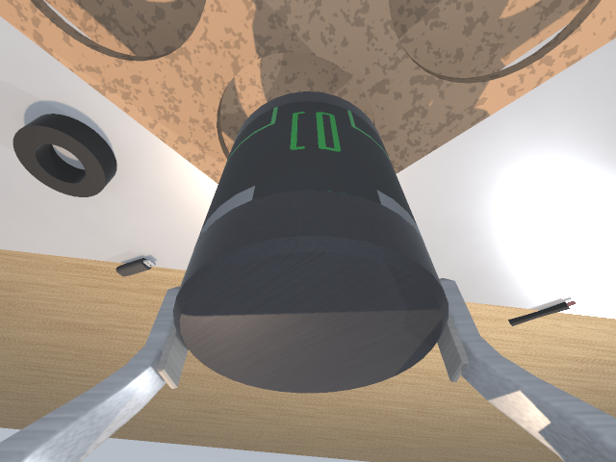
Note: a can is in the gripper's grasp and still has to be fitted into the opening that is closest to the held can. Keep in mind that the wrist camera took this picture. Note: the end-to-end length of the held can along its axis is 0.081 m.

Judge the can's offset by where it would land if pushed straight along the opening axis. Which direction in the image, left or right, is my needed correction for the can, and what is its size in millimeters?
Left, 7.3 mm

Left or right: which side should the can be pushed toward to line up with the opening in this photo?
left

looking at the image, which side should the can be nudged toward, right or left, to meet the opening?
left

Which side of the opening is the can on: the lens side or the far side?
the far side

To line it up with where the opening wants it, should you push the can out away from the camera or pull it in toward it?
Pull in

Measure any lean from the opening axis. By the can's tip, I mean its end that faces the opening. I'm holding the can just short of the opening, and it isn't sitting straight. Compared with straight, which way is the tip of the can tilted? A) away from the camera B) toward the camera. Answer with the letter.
A

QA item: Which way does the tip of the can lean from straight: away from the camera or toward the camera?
The tip leans 3° away from the camera.

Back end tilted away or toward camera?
toward

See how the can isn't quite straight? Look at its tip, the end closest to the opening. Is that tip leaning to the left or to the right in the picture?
Left

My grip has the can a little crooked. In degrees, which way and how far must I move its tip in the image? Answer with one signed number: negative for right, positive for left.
-3°

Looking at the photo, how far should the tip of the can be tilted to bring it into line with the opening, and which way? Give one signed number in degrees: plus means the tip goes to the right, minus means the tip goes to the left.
3°
